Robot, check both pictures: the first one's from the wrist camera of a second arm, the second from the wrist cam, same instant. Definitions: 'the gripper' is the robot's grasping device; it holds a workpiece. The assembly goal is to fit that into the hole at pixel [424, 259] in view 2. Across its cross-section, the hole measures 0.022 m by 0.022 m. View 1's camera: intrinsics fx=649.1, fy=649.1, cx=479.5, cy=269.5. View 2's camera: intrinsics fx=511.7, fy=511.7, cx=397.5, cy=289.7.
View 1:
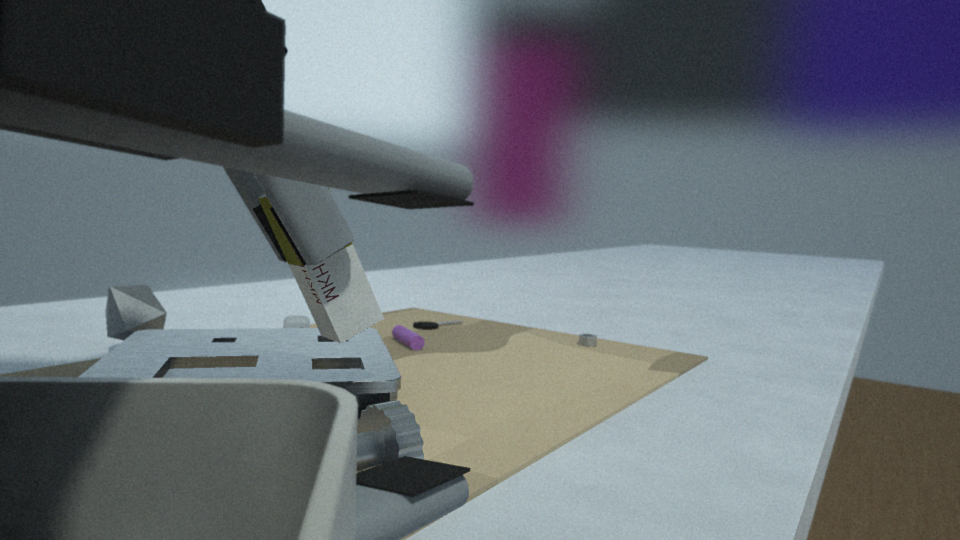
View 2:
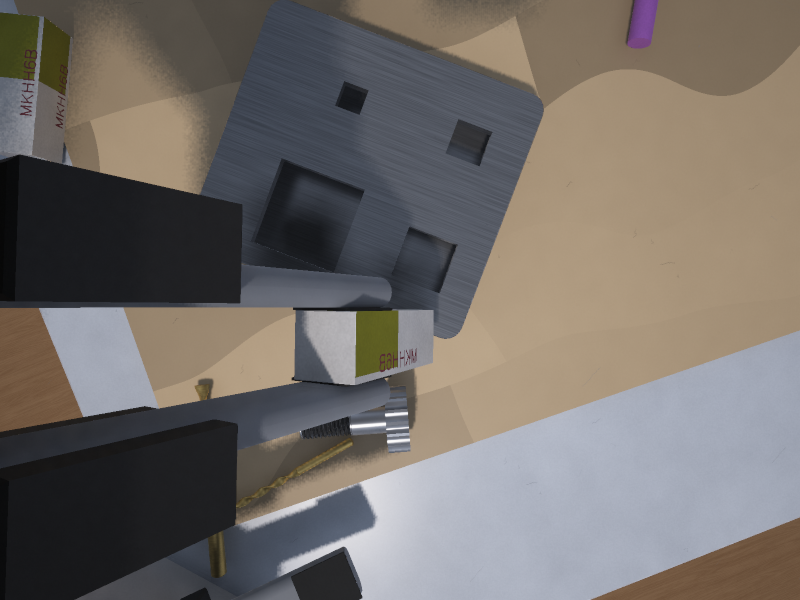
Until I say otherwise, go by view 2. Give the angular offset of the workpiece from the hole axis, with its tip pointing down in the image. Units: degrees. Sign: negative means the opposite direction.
3
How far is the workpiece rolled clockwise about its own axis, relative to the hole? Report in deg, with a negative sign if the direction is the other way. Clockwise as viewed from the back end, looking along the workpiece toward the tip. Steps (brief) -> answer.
Across its tip, its midline runs from (409, 361) to (409, 309)
Matched to the hole, that would run from (400, 359) to (418, 311)
So it's rolled about 20° counterclockwise
So: -20
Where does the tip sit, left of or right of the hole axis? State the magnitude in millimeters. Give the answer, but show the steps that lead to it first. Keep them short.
Tip at (409, 335), hole at (424, 259)
Gap along the axis ≈ 22.2 mm
Pushed straight in, it lands at (408, 329)
Its miss has a component of 16.5 px left
Scale that way ≈ 2.36 px/mm
Offset = 16.5 / 2.36 = 7.0 mm
So: 7.0 mm left
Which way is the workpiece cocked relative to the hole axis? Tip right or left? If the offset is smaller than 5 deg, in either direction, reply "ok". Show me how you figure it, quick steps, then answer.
Tip at (409, 335)
50 mm back along its center line: (341, 344)
If it were straight, that would be at (413, 353)
The difference has a component of 72.5 px left
At about 3.48 px/mm, that's 72.5 / 3.48 = 20.8 mm
Its back end leans asin(20.8 / 50) = 25° that way, so its tip points right
So: right
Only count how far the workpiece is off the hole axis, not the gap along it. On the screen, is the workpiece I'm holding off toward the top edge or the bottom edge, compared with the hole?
bottom
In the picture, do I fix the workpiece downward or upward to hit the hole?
Fix it upward in the picture.
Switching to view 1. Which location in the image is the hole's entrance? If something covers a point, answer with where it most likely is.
(337, 363)
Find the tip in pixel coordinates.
(352, 327)
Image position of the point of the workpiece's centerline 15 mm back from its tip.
(337, 293)
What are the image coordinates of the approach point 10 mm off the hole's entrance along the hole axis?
(338, 341)
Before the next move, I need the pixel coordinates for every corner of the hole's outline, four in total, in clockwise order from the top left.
(311, 358), (360, 357), (365, 369), (312, 370)
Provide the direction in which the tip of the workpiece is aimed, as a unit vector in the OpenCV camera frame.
[0.33, 0.90, 0.30]
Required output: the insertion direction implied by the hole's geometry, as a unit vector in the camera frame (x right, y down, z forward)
[-0.04, 0.99, 0.10]
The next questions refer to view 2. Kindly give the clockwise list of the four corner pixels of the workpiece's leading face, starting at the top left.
(386, 309), (433, 309), (433, 362), (385, 359)
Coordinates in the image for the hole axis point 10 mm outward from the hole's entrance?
(425, 258)
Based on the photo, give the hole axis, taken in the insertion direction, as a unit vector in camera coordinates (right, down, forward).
[0.00, -0.02, 1.00]
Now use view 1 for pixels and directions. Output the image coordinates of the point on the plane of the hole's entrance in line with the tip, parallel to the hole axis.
(351, 382)
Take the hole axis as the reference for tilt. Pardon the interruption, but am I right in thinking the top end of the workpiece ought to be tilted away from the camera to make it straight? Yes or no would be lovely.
Yes
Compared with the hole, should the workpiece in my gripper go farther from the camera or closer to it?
It should go farther from the camera.
